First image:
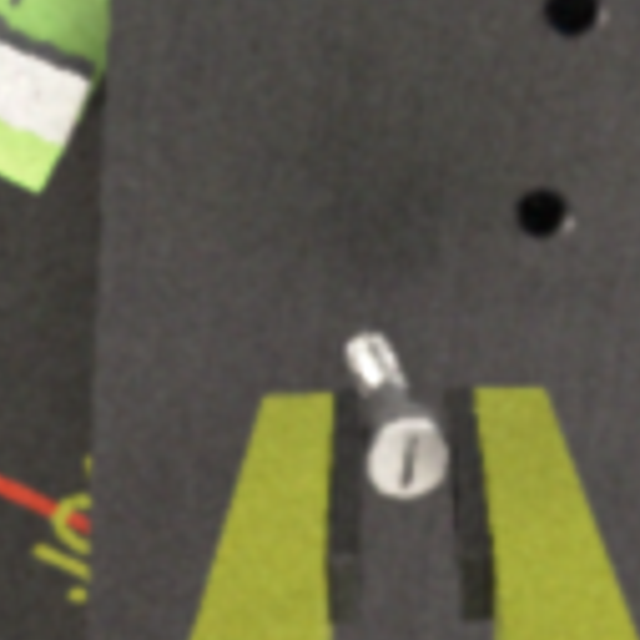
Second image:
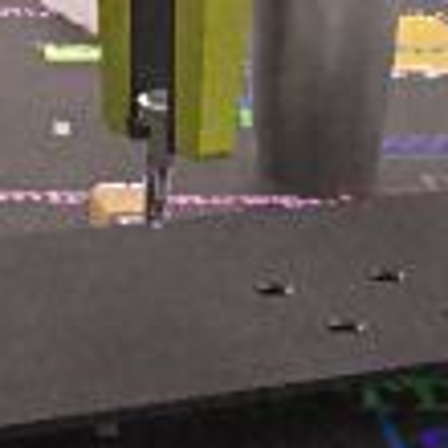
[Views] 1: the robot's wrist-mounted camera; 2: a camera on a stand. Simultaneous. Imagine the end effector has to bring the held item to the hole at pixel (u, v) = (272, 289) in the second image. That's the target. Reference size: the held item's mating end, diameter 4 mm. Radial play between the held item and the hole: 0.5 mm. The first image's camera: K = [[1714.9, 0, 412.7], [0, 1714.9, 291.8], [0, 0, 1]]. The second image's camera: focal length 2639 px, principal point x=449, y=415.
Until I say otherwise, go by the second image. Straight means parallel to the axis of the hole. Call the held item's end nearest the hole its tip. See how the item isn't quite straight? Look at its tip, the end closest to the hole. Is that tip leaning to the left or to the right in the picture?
Left
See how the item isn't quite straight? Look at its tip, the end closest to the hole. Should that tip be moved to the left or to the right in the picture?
Right
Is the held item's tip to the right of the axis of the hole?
no
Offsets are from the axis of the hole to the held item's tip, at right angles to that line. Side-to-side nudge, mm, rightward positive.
18.2 mm
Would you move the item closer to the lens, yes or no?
Yes
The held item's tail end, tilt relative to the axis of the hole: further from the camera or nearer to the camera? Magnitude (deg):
9 degrees nearer
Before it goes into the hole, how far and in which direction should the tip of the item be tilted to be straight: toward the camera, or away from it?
9° toward the camera
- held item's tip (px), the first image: x=368, y=351
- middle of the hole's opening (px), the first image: x=542, y=217
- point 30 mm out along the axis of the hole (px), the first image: x=575, y=357
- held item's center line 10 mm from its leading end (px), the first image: x=387, y=403
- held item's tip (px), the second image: x=153, y=221
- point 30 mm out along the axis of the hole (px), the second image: x=280, y=93
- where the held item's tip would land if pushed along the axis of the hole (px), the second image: x=152, y=271
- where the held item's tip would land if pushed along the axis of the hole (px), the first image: x=369, y=315
